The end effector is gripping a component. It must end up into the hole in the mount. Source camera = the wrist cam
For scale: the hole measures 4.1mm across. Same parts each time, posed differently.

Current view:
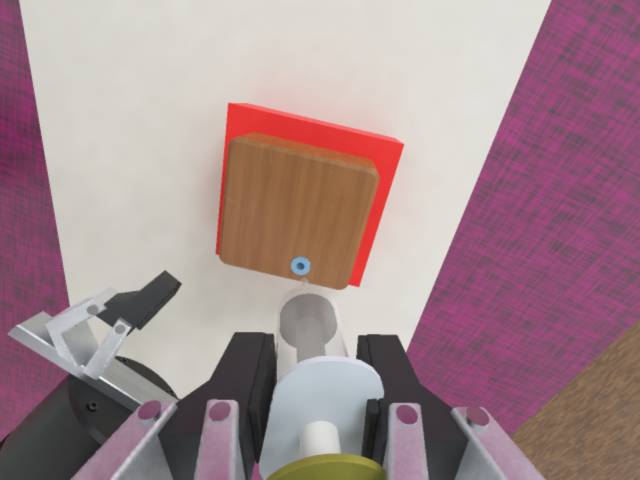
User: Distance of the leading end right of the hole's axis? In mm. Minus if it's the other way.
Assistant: 3.4

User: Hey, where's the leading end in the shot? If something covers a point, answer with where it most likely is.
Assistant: [304, 280]

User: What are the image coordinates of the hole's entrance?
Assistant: [300, 266]

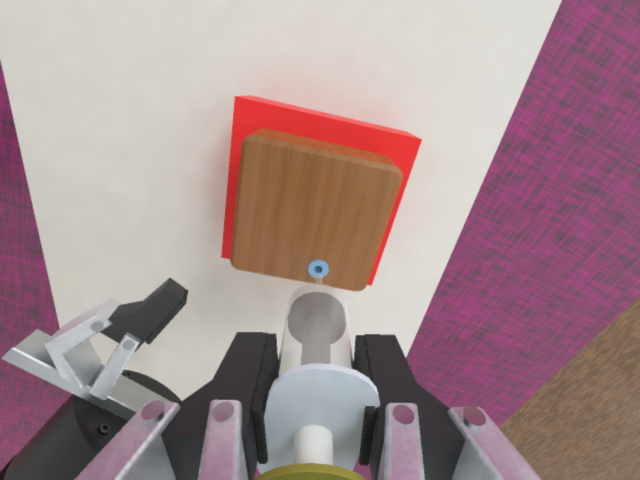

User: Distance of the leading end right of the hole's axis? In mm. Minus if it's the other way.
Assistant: 0.0

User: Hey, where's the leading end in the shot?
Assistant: [318, 275]

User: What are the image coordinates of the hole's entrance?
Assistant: [318, 269]

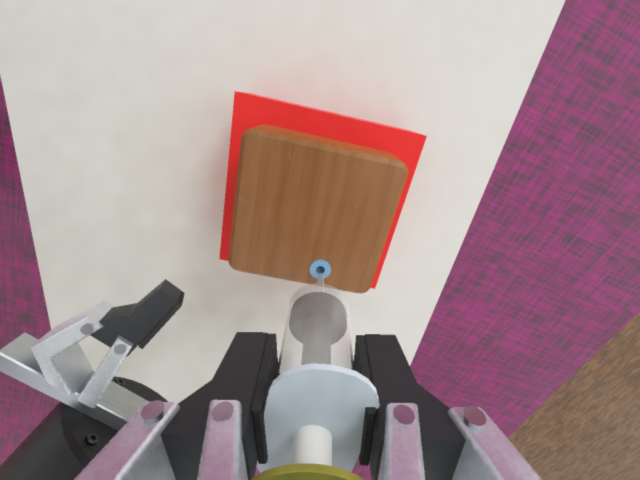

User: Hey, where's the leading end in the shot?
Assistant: [320, 275]

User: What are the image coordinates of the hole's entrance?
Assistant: [320, 270]

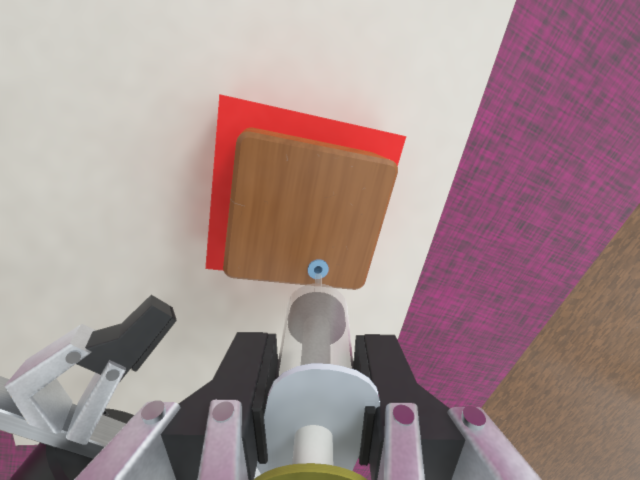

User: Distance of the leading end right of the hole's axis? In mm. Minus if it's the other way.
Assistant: -0.9

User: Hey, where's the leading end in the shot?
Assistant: [318, 275]

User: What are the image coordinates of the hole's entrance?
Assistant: [318, 269]

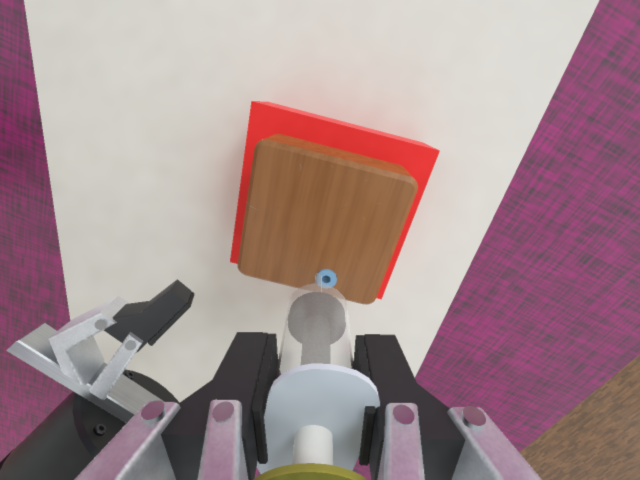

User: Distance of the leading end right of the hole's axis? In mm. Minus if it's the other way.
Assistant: -3.9

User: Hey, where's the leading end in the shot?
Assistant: [318, 275]

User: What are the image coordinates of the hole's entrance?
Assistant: [326, 279]

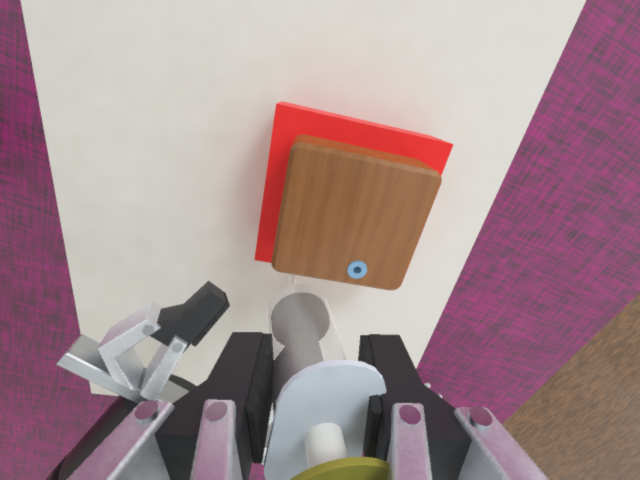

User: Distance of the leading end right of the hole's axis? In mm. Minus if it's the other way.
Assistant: -31.6

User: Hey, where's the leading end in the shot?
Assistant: [291, 276]

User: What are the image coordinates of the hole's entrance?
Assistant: [357, 270]

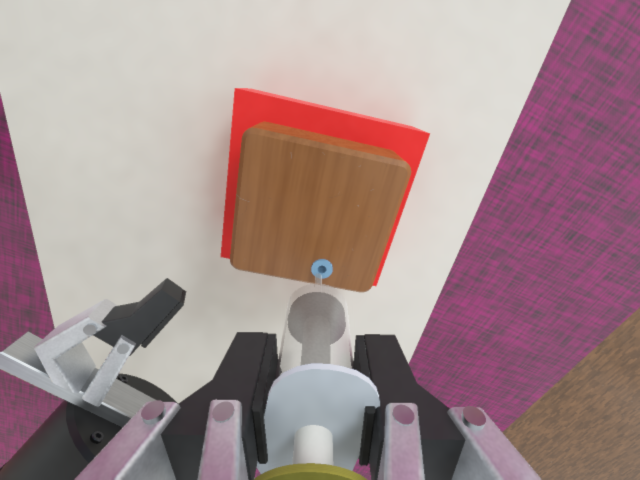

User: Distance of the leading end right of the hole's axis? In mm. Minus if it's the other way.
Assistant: -1.7

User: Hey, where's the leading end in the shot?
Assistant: [318, 275]

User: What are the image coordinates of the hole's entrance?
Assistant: [321, 269]
